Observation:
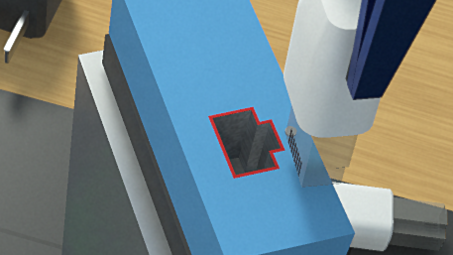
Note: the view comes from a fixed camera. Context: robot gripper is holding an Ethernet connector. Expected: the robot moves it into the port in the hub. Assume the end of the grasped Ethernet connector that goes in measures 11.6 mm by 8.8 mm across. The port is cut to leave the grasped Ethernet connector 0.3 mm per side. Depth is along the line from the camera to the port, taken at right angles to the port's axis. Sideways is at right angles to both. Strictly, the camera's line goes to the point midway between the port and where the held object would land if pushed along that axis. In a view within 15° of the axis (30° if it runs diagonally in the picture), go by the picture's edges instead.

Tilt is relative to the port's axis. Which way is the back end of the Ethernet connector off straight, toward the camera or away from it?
Away from the camera, by 5°.
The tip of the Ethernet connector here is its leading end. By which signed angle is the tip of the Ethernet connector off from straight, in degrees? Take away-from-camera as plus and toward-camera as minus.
-5°
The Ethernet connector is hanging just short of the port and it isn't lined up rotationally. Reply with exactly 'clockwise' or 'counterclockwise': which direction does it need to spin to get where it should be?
counterclockwise
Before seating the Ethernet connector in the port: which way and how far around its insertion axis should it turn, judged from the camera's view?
counterclockwise 8°
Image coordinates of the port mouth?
(243, 142)
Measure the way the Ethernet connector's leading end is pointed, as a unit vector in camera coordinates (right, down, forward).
[0.02, 0.64, 0.77]
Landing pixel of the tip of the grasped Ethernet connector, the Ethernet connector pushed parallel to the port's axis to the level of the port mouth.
(308, 171)
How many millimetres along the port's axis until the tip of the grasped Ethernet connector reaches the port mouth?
3.8 mm
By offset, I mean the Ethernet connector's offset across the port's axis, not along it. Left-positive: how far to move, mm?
11.8 mm
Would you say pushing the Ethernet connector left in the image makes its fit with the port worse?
No
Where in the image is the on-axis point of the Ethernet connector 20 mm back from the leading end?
(332, 78)
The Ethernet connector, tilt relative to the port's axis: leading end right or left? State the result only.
right
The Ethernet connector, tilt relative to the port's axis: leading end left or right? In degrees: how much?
3° right
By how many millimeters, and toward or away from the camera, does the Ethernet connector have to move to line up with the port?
2.1 mm away from the camera.
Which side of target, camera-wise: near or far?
Near.
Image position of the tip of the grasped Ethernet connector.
(312, 159)
